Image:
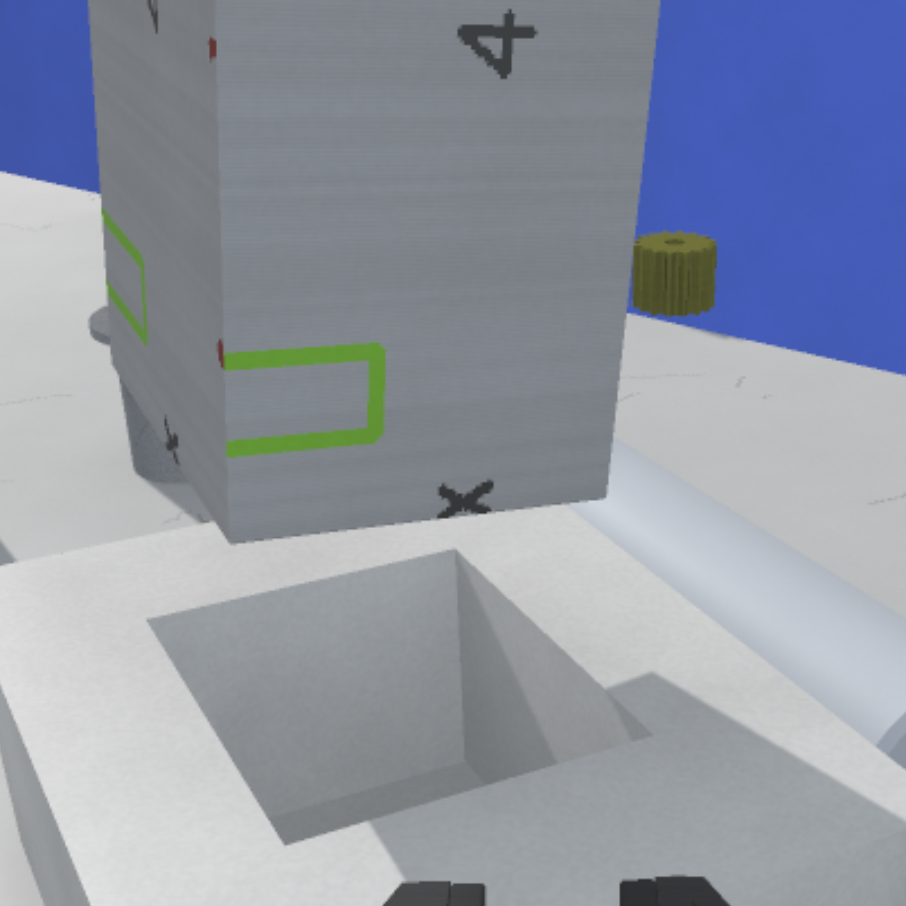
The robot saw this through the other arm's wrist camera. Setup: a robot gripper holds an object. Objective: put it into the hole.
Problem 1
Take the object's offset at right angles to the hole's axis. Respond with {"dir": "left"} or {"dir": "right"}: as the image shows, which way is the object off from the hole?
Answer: {"dir": "left"}
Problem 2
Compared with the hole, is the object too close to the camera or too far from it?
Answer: Too far
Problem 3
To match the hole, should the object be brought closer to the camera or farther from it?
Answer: Closer
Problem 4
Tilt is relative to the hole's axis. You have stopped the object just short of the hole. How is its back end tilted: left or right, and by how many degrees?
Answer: Right, 5°
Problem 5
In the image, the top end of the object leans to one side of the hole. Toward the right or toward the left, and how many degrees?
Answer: Toward the right, 5°
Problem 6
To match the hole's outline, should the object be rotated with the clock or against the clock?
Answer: against
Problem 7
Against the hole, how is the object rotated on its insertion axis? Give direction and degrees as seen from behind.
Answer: Clockwise 2°
